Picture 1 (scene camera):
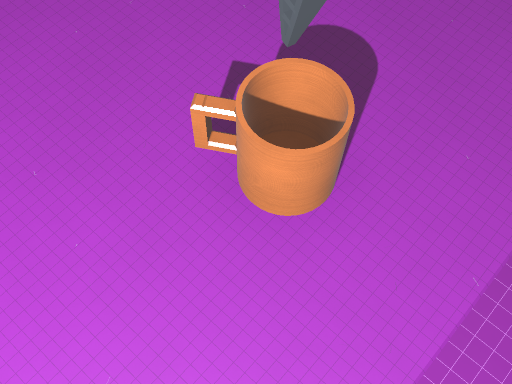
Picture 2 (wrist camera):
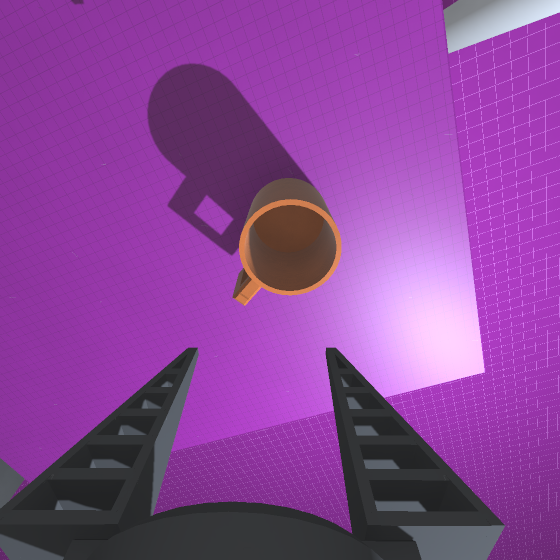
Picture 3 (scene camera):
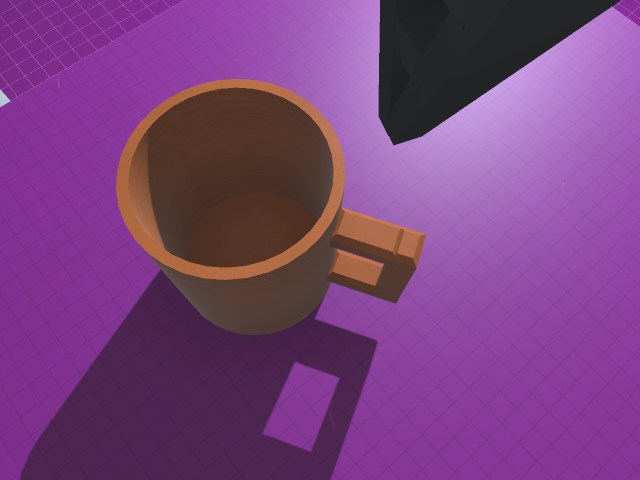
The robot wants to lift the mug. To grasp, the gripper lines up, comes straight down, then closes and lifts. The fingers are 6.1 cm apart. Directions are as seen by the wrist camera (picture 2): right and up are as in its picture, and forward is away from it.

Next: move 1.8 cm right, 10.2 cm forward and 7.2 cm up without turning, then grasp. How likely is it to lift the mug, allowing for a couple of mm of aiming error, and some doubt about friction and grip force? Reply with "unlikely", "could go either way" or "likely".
unlikely

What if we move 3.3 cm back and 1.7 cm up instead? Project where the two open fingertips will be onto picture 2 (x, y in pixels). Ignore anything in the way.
(176, 325) and (338, 325)

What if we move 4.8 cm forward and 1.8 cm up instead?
(217, 305) and (315, 305)

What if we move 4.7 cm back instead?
(163, 381) and (345, 381)

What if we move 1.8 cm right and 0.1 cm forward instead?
(235, 350) and (362, 350)
